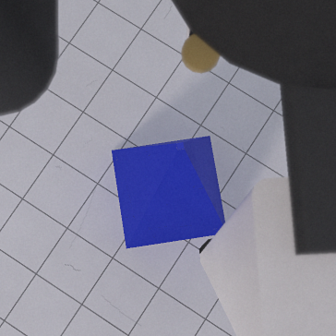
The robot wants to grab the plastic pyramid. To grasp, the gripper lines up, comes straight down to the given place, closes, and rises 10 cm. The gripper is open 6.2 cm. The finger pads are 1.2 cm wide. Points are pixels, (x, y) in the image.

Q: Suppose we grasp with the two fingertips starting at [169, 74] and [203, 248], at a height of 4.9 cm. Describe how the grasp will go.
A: It's held firmly, and lifts cleanly.
